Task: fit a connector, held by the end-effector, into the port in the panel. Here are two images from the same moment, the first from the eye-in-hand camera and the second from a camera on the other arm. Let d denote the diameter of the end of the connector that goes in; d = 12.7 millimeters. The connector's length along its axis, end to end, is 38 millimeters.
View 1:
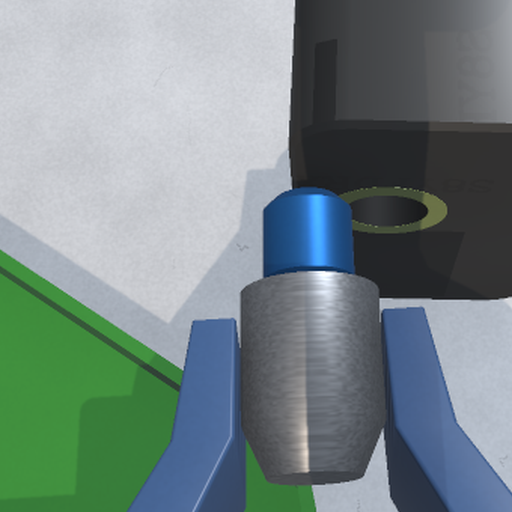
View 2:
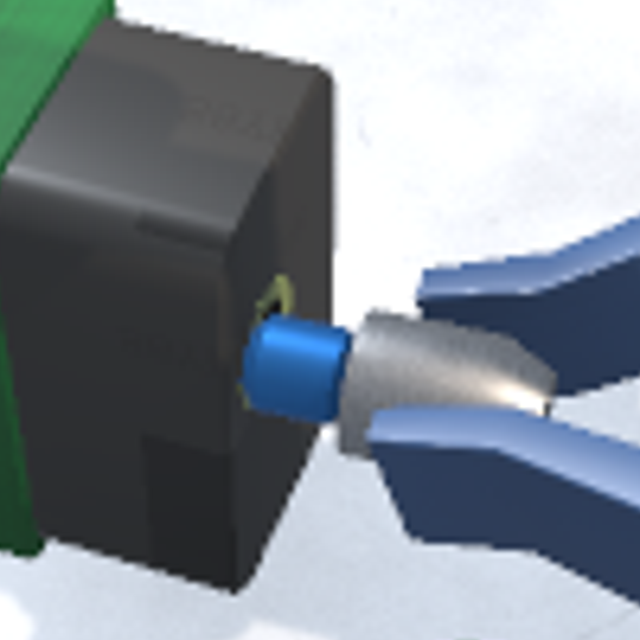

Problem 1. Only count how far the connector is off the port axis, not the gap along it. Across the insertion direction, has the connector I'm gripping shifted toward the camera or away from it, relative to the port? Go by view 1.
It has shifted toward the camera.
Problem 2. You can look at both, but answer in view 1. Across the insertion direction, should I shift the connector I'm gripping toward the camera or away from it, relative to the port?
I should shift it away from the camera.
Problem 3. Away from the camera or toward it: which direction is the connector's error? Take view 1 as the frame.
Toward the camera.
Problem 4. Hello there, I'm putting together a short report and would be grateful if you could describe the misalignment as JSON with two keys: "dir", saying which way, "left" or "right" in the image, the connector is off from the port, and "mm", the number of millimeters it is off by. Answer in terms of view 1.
{"dir": "left", "mm": 11.9}
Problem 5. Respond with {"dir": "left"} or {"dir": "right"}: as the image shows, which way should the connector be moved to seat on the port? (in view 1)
{"dir": "right"}
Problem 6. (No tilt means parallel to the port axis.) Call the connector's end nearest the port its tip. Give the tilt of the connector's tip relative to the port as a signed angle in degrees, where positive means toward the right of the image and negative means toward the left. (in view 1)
-4°
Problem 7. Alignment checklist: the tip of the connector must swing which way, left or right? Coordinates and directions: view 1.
right
